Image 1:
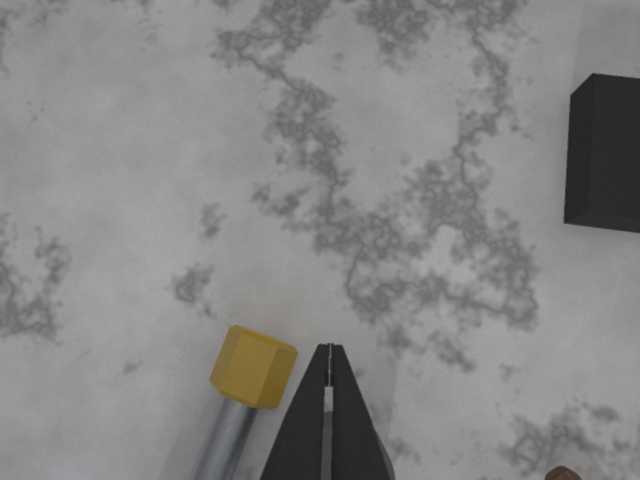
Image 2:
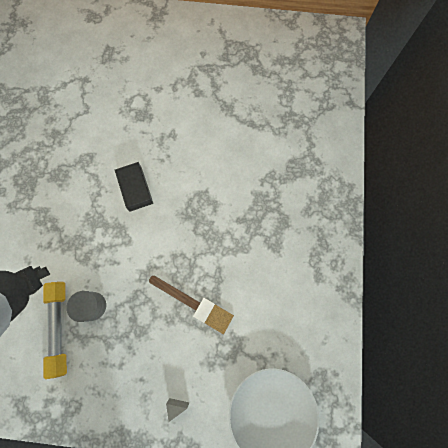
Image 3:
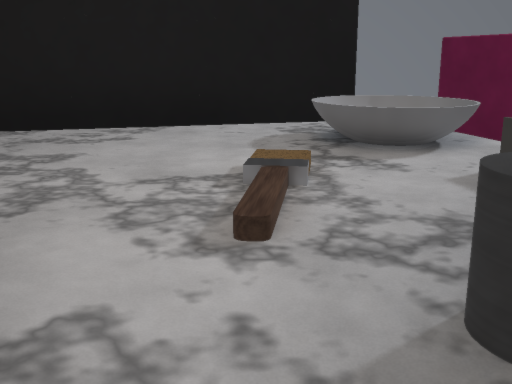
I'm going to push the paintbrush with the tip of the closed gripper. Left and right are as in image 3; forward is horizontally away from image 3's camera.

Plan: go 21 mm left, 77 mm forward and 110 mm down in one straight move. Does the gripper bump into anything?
No.
